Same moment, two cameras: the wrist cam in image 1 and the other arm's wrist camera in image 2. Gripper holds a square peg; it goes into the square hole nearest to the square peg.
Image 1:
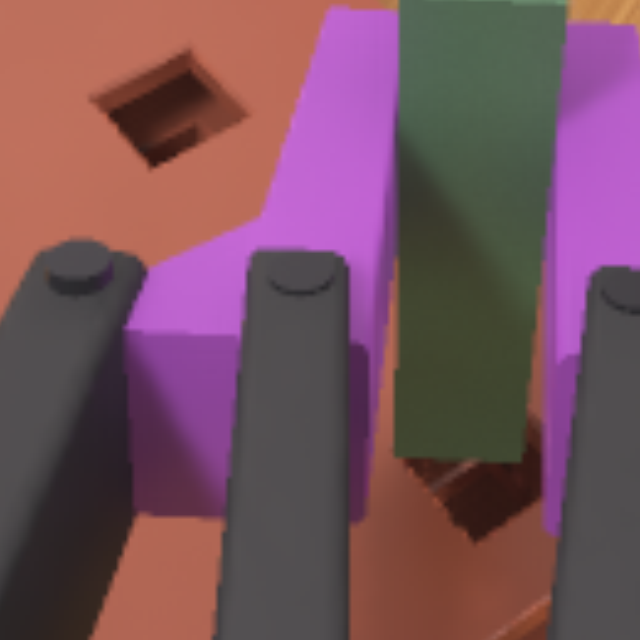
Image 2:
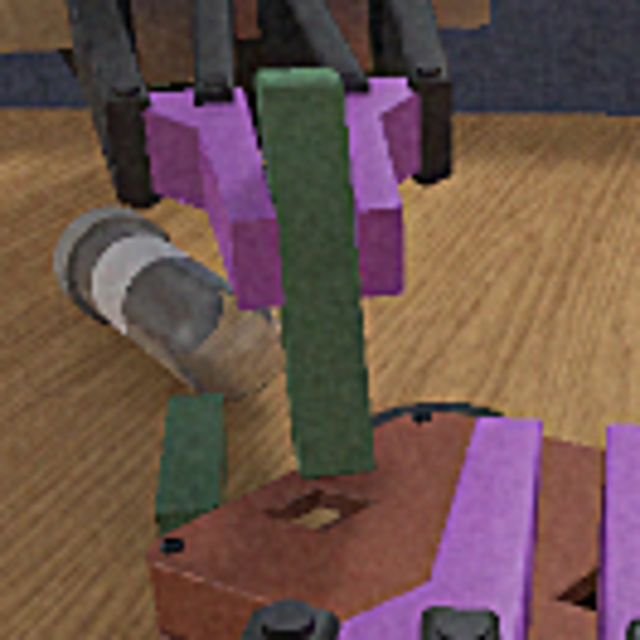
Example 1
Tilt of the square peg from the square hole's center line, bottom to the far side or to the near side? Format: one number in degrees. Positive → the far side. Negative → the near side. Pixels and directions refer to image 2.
0
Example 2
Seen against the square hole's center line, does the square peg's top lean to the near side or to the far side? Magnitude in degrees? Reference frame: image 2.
0°
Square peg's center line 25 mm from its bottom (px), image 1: (469, 263)
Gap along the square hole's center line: 8.2 mm
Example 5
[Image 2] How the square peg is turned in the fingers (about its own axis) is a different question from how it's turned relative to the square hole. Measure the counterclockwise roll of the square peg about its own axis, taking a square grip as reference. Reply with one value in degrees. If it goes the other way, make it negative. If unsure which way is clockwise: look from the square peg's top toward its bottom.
0
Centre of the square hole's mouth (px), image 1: (486, 458)
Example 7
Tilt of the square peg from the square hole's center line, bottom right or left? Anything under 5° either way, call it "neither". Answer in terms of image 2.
neither
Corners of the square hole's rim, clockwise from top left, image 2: (266, 513), (317, 485), (374, 501), (323, 530)
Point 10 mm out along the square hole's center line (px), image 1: (490, 406)
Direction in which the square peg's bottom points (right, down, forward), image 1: [-0.06, 0.68, 0.73]
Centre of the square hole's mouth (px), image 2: (320, 507)
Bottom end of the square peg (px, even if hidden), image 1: (460, 409)
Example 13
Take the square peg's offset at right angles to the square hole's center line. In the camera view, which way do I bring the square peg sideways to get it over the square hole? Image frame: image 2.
To the left
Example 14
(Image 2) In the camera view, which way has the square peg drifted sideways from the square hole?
To the right
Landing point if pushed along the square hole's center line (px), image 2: (337, 506)
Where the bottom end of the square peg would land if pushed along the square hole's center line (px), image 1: (458, 451)
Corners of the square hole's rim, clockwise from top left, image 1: (396, 448), (496, 381), (576, 469), (475, 540)
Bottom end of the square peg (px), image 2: (333, 464)
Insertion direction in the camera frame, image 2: [0.02, 0.92, 0.39]
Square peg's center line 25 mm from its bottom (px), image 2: (321, 328)
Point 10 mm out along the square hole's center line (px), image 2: (315, 455)
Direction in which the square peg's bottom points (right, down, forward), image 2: [0.02, 0.92, 0.39]
